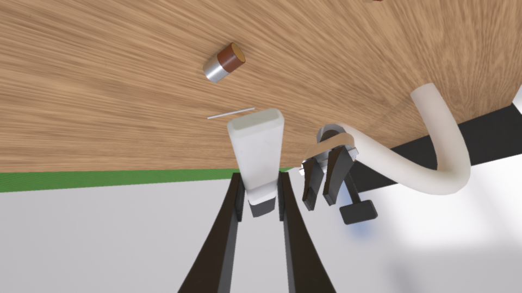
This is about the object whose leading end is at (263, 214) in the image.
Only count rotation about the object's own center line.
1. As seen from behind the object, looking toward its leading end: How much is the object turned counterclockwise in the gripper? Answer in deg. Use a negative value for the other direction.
20
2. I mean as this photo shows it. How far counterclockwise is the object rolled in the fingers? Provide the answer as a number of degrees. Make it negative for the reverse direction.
20
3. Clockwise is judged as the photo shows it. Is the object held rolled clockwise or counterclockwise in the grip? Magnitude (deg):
20° counterclockwise
